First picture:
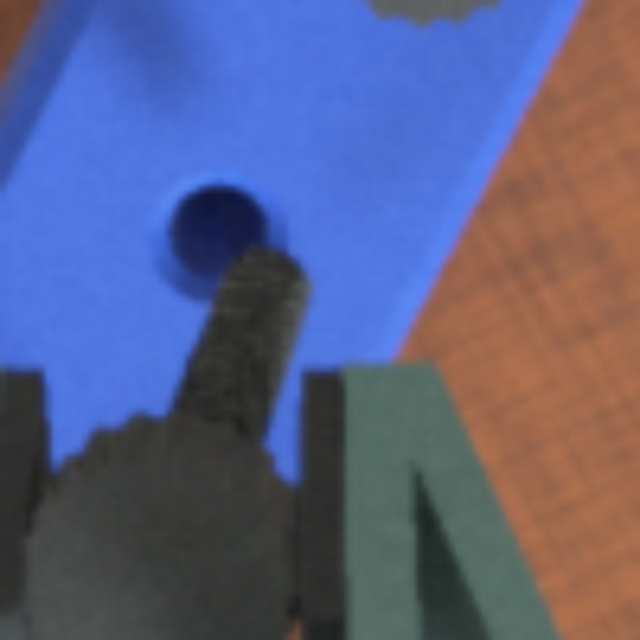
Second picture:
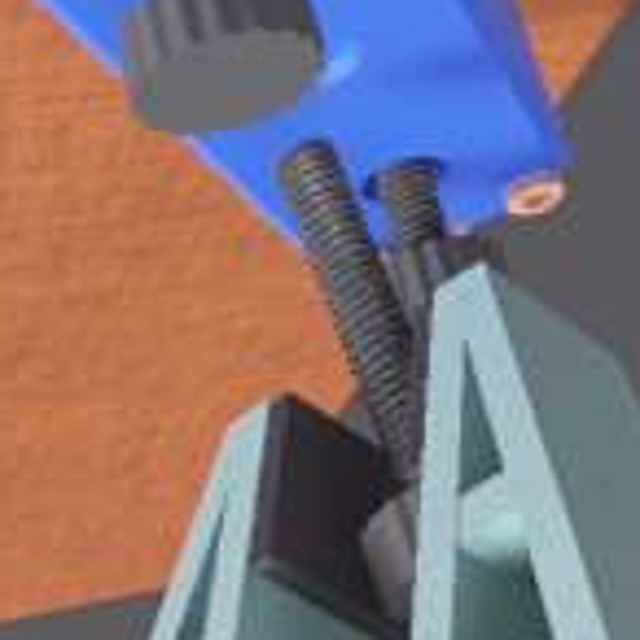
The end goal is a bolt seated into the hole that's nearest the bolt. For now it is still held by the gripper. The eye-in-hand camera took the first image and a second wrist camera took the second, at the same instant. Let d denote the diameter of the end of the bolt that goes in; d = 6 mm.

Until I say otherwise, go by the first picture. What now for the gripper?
Tilt the bolt's back end 7 degrees right, pivoting on its leading end. Move the bolt 3.4 mm left. Then push it straight in.
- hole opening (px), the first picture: [218, 238]
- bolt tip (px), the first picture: [267, 286]
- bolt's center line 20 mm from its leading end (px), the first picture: [217, 422]
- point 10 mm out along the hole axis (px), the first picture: [213, 297]
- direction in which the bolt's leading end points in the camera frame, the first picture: [0.13, -0.16, 0.98]
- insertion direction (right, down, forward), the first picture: [0.00, -0.16, 0.99]
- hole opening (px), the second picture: [310, 65]
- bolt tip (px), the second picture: [302, 156]
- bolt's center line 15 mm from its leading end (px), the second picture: [362, 300]
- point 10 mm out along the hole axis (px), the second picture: [339, 162]
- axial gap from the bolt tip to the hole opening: 7.5 mm
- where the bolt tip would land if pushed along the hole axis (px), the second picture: [282, 83]
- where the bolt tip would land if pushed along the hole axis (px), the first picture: [268, 243]
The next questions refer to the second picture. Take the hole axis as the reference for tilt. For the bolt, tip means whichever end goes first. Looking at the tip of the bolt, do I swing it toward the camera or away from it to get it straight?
Toward
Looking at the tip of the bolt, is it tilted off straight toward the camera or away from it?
Away
